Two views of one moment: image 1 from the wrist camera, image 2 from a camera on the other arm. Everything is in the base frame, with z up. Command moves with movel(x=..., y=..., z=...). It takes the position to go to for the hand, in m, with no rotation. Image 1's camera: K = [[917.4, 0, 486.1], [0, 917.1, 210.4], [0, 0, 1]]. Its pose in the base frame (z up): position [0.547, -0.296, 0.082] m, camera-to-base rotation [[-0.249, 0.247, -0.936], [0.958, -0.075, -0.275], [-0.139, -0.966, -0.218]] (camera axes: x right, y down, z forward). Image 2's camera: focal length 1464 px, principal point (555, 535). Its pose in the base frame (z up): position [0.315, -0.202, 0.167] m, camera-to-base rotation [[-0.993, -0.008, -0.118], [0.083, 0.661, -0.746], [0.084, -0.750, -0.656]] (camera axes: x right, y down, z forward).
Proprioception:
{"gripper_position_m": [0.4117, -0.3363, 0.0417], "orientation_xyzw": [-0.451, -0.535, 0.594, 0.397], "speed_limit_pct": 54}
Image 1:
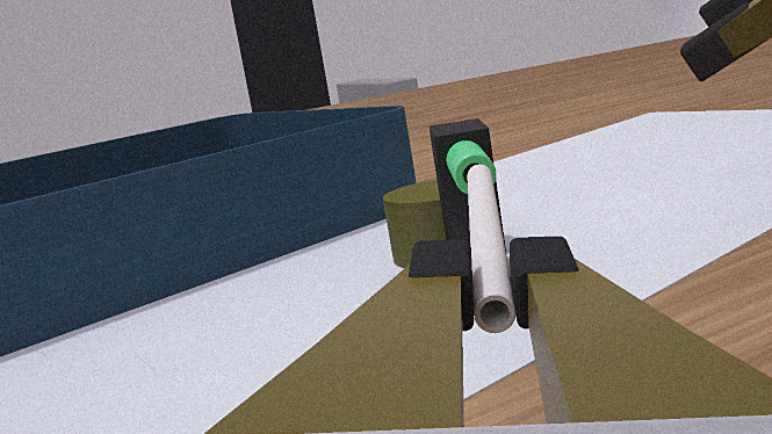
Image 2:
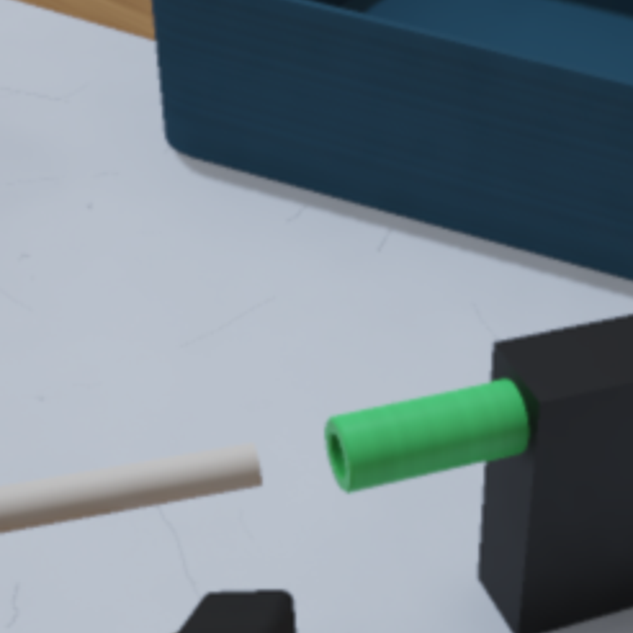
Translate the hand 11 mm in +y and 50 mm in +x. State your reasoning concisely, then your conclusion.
Now at [0.4117, -0.3363, 0.0417]
Move by [0.0500, 0.0110, 0.0000]
x: 0.4117 + 0.0500 = 0.4617
y: -0.3363 + 0.0110 = -0.3253
z: 0.0417 + 0.0000 = 0.0417
Final answer: movel(x=0.4617, y=-0.3253, z=0.0417)
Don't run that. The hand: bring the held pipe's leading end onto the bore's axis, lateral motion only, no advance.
movel(x=0.4117, y=-0.3363, z=0.0401)
